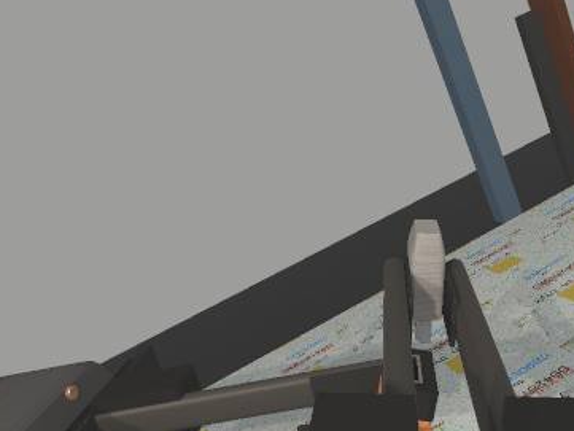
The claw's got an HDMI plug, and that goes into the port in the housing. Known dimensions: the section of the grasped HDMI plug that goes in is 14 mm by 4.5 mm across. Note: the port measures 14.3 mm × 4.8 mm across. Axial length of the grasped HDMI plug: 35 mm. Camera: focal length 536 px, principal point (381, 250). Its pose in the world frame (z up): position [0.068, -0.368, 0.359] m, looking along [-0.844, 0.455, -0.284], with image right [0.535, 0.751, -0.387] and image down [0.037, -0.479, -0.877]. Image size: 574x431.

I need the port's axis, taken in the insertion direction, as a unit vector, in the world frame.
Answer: [-0.31, -0.41, -0.86]
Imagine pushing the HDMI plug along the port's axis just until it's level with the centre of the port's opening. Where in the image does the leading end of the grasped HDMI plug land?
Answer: (416, 362)
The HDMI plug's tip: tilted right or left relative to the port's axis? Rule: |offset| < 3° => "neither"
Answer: right
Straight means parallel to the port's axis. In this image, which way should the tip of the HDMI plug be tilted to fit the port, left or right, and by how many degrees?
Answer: Left, 6.9 degrees
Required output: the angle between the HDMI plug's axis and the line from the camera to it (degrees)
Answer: 62.4°
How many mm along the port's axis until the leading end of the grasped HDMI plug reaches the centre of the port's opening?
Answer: 10.5 mm
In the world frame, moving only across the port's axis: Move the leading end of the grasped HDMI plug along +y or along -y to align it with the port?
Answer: -y
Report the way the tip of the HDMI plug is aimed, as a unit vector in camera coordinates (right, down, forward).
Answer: [-0.02, 0.95, 0.33]
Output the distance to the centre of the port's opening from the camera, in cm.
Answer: 17.1 cm
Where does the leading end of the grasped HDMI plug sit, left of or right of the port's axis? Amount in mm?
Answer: right, 1.4 mm
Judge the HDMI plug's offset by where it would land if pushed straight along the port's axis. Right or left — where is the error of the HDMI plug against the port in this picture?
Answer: Right
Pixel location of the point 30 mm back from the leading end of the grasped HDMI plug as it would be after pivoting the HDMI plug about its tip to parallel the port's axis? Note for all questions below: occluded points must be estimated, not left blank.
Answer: (438, 242)
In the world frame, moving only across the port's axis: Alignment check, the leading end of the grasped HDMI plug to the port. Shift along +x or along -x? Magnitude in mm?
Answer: +x, 2.0 mm
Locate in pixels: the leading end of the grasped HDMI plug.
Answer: (421, 332)
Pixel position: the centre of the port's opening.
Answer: (410, 367)
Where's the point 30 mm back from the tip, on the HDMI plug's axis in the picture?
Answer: (426, 241)
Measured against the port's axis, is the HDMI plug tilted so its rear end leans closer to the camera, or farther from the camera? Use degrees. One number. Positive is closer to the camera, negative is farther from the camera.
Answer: 1.4
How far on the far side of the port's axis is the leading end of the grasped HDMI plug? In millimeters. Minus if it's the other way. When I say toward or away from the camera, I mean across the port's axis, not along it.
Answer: 4.0
